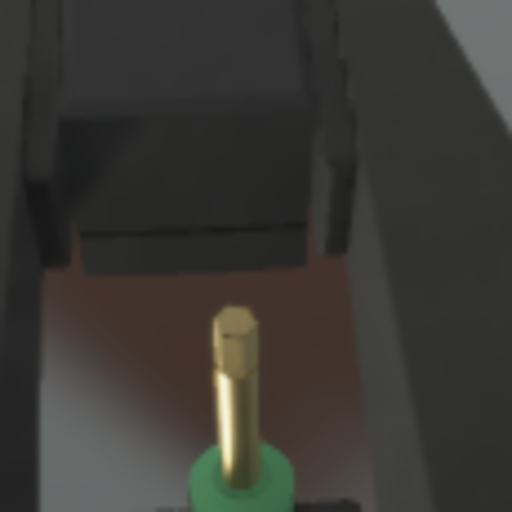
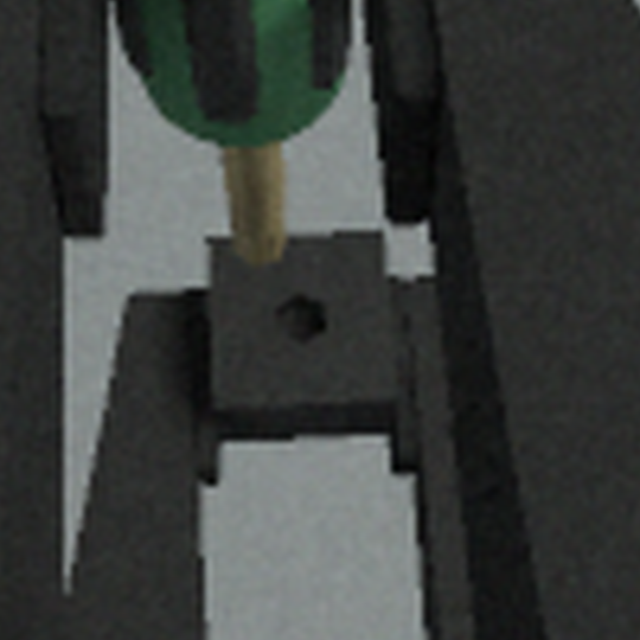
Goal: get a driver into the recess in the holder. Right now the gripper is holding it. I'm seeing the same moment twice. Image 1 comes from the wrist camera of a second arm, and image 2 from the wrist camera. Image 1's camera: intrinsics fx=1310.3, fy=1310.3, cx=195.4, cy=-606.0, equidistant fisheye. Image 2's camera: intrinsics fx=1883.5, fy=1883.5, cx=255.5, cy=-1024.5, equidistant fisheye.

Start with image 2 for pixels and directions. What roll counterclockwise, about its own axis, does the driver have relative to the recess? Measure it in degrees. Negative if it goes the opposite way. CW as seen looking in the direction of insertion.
-15.7

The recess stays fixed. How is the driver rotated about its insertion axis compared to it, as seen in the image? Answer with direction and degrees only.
clockwise 15.7 degrees

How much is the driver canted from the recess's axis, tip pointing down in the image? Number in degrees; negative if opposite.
0.0
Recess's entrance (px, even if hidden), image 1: (190, 185)
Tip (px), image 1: (235, 321)
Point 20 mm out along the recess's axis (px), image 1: (196, 292)
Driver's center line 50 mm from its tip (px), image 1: (241, 484)
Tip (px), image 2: (260, 244)
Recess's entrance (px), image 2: (300, 318)
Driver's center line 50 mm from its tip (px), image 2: (242, 50)
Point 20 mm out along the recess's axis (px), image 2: (303, 271)
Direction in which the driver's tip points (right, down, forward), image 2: [0.02, 0.81, 0.59]
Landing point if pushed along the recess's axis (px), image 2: (262, 313)
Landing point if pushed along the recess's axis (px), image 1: (234, 176)
